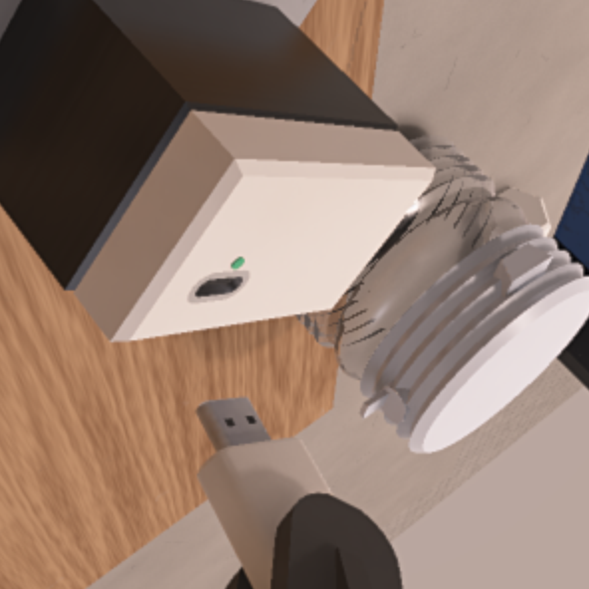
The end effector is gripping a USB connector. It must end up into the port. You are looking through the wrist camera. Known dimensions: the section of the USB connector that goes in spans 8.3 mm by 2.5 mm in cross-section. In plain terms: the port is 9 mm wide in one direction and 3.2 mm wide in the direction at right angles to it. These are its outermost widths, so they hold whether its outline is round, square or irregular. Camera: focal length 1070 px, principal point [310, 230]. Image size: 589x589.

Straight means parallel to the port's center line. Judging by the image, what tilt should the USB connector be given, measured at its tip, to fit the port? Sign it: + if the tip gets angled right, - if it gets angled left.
-9°
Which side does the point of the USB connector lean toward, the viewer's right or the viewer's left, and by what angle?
The viewer's right, 9°
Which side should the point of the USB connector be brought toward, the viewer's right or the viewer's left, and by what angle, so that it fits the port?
The viewer's left, 9°
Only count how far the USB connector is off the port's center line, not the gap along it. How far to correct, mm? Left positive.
-8.9 mm
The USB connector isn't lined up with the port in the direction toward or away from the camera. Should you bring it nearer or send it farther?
Farther
